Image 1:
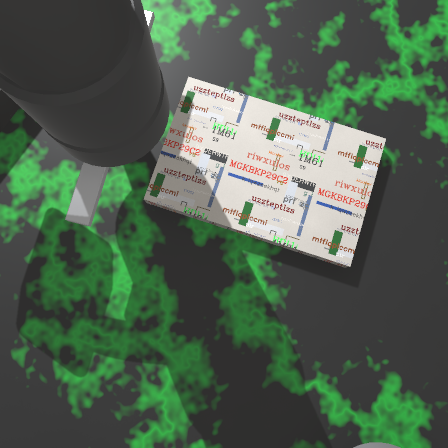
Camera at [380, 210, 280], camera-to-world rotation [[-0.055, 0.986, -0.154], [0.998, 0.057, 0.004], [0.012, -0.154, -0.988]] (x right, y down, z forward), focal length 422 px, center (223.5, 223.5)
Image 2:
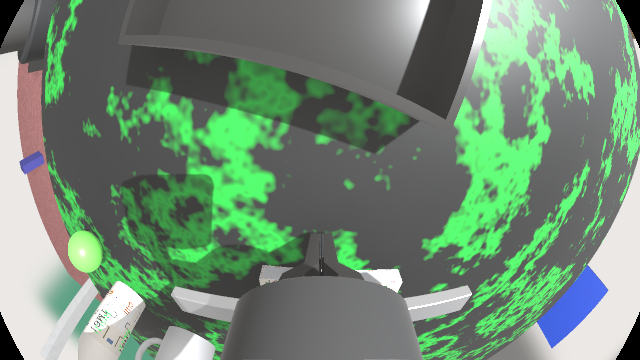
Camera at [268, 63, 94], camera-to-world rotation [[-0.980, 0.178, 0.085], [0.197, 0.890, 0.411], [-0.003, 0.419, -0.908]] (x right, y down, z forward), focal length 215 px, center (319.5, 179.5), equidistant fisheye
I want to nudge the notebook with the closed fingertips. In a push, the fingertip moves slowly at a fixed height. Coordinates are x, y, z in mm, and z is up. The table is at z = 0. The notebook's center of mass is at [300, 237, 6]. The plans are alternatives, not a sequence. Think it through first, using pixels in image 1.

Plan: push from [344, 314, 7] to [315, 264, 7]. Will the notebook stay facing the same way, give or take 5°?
Center of mass: [265, 171]
Path: [381, 242] to [306, 195]
The line of the push goes through the center of mass.
That leaves almost no lever to turn it.
Answer: Yes

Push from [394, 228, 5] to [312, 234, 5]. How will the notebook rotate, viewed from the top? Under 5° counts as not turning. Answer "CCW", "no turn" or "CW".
Center of mass: [265, 171]
Path: [245, 313] to [261, 189]
Looking along the push, its line passes 1 mm left of the center of mass.
That leaves almost no lever to turn it.
Answer: no turn

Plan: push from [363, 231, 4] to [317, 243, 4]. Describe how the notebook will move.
Center of mass: [265, 171]
Path: [252, 264] to [273, 196]
Looking along the push, its line passes 10 mm right of the center of mass.
Pushing on the right turns it counterclockwise.
Answer: It slides, and turns counterclockwise by about 5° (seen from above).

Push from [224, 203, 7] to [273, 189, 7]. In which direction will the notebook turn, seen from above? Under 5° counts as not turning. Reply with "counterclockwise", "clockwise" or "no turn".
Center of mass: [265, 171]
Path: [221, 62] to [198, 128]
Looking along the push, its line passes 53 mm right of the center of mass.
Pushing on the right turns it counterclockwise.
Answer: counterclockwise

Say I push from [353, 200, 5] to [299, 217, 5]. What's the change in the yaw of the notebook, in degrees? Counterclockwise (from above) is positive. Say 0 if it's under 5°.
Center of mass: [265, 171]
Path: [206, 247] to [237, 168]
Looking along the push, its line passes 18 mm left of the center of mass.
Pushing on the left turns it clockwise.
Answer: -14

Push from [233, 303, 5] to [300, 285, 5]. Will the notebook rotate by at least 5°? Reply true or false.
Center of mass: [265, 171]
Path: [364, 84] to [337, 175]
Looking along the push, its line passes 47 mm left of the center of mass.
Pushing on the left turns it clockwise.
Answer: true

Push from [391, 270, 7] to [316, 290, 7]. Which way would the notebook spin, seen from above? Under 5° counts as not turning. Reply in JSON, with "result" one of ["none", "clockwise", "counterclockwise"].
Center of mass: [265, 171]
Path: [311, 312] to [344, 198]
Looking along the push, its line passes 56 mm right of the center of mass.
Pushing on the right turns it counterclockwise.
Answer: {"result": "counterclockwise"}

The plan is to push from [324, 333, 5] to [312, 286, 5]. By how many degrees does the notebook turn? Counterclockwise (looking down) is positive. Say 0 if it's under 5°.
Center of mass: [265, 171]
Path: [408, 215] to [338, 193]
Looking along the push, its line passes 1 mm right of the center of mass.
That leaves almost no lever to turn it.
Answer: 0
